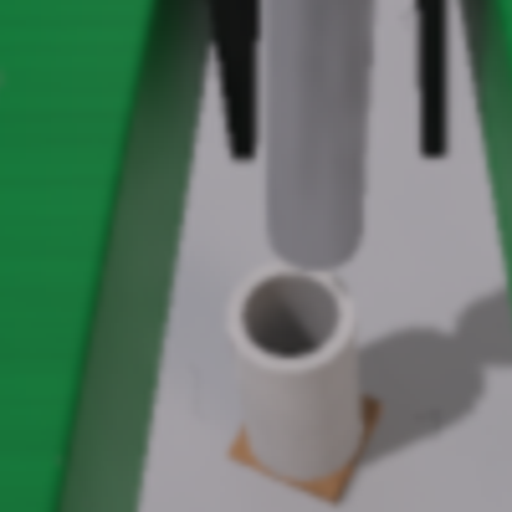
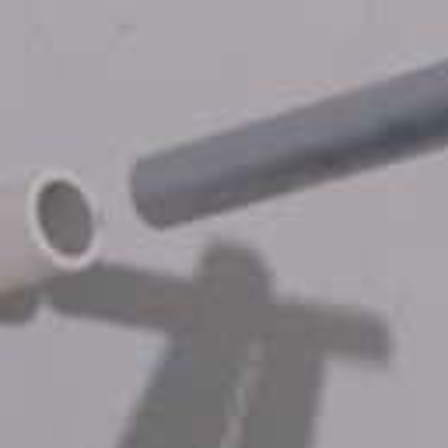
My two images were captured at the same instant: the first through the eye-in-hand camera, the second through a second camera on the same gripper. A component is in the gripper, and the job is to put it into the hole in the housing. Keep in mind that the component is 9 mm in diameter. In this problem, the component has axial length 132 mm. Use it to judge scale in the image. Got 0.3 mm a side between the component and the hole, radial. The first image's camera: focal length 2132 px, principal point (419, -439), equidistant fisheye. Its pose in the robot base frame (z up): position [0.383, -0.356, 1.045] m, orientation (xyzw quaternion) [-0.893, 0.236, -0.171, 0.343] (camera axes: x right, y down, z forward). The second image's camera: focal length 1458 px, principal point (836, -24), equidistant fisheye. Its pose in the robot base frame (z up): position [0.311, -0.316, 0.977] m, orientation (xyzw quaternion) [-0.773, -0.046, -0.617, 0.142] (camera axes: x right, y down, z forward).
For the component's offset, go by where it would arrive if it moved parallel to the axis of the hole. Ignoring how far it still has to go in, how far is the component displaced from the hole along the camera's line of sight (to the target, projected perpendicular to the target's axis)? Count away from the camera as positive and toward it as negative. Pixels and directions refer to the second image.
+3.9 mm

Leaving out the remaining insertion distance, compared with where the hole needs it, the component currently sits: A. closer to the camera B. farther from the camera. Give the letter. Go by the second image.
B

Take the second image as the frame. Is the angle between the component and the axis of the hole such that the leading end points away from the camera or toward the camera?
toward

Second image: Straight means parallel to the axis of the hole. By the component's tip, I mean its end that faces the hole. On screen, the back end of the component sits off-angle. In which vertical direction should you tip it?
Up

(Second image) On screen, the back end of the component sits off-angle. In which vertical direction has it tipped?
Down
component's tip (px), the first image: (314, 231)
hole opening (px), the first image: (290, 315)
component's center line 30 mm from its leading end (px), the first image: (319, 44)
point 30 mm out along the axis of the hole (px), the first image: (271, 155)
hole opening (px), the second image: (66, 218)
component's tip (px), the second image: (153, 193)
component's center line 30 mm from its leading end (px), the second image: (356, 131)
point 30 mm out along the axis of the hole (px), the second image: (242, 156)
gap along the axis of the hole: 12.0 mm
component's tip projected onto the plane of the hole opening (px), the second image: (88, 215)
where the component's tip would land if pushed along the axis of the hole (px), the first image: (320, 291)

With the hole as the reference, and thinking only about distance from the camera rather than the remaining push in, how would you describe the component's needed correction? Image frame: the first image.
Closer to the camera

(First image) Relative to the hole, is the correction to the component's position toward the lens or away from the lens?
Toward the lens
